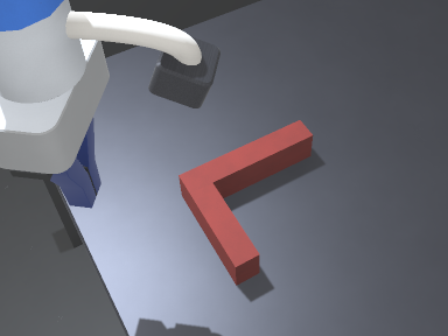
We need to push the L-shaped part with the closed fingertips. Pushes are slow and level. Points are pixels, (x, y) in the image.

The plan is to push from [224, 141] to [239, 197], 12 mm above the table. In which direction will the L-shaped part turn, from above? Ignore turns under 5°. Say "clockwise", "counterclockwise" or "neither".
neither
